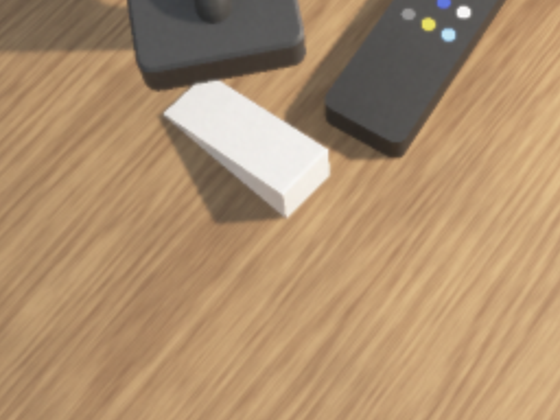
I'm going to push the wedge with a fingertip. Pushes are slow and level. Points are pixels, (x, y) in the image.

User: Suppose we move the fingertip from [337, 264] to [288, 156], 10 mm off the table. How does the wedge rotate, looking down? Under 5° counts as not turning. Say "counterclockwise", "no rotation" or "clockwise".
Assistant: counterclockwise
